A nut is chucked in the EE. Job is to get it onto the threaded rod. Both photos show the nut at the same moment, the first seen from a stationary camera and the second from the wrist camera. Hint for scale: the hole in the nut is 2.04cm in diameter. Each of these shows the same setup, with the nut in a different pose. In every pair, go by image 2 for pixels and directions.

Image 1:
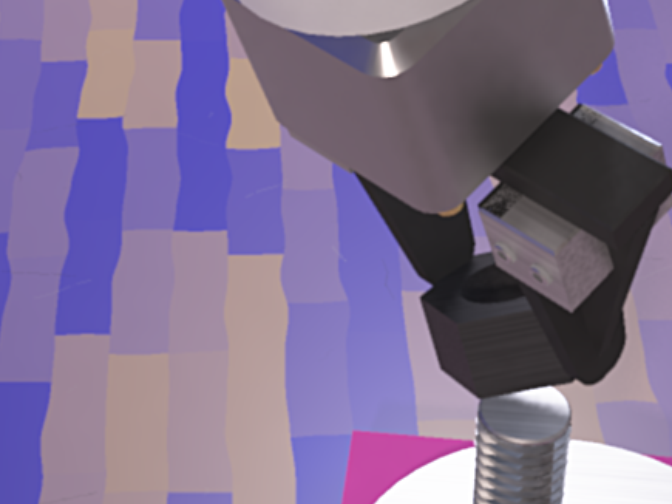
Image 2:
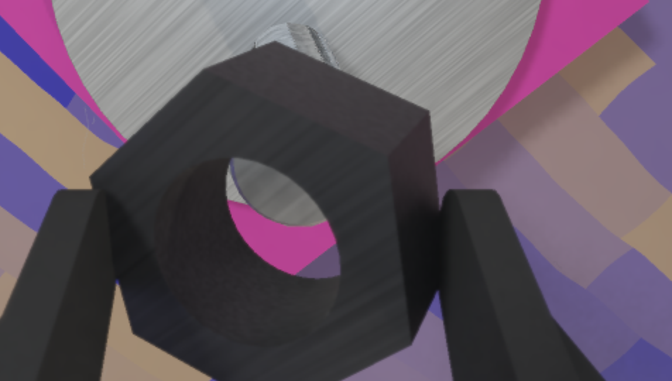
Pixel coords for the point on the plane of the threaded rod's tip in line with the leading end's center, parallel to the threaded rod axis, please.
(300, 162)

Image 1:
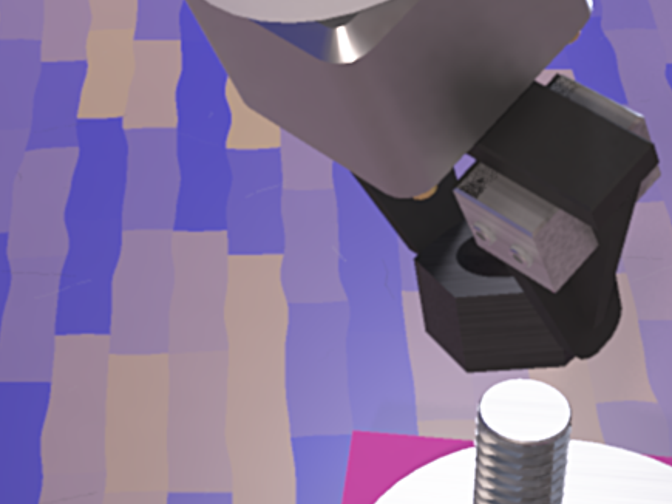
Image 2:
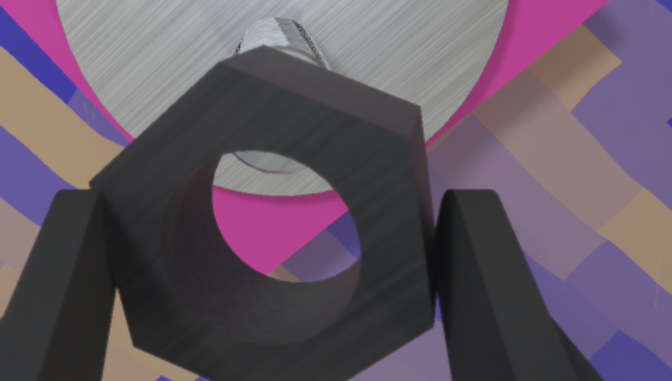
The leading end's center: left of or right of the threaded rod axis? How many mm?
Right, 1.8 mm
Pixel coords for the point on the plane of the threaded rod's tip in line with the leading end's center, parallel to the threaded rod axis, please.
(290, 151)
